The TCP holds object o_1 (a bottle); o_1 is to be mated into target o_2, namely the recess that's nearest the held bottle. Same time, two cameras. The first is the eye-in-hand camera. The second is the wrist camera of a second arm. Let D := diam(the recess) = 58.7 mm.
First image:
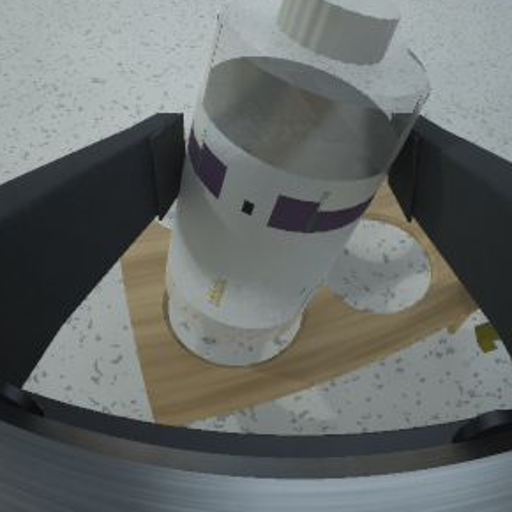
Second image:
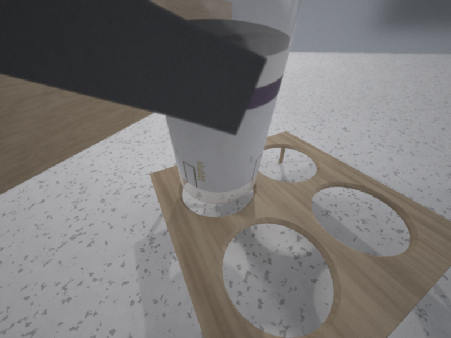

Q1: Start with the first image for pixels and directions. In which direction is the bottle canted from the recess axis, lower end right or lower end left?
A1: left

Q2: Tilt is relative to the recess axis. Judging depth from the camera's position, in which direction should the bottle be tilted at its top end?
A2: Toward the camera's position

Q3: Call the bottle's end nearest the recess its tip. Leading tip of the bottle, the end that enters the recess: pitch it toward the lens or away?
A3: Away

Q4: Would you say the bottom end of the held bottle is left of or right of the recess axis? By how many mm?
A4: right, 0.1 mm
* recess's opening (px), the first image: (235, 302)
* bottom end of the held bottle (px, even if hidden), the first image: (235, 284)
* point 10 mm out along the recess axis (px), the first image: (235, 291)
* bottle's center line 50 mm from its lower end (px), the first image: (266, 204)
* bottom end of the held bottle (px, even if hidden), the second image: (218, 173)
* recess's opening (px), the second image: (217, 186)
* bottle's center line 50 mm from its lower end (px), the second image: (219, 117)
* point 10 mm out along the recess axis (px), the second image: (216, 176)
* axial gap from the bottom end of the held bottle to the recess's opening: 13.2 mm
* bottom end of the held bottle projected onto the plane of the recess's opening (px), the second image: (219, 186)
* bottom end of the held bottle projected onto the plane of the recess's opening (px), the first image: (235, 299)

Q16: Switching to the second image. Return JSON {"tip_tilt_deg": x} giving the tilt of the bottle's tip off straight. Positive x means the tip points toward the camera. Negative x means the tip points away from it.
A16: {"tip_tilt_deg": -11}
